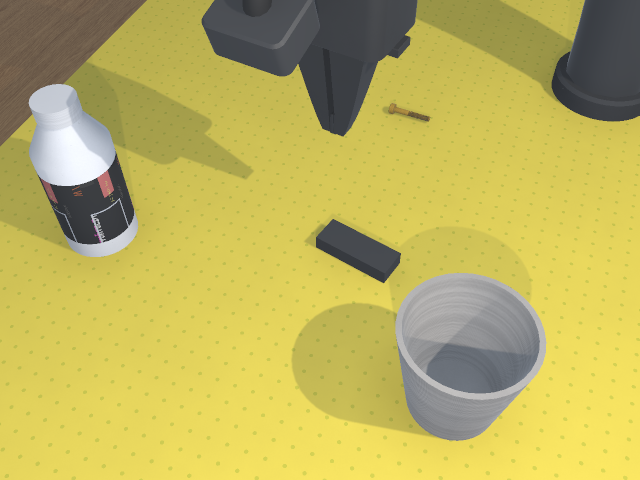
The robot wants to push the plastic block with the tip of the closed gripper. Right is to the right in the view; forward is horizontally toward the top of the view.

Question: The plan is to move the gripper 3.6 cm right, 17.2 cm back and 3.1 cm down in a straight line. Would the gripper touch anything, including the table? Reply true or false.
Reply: true
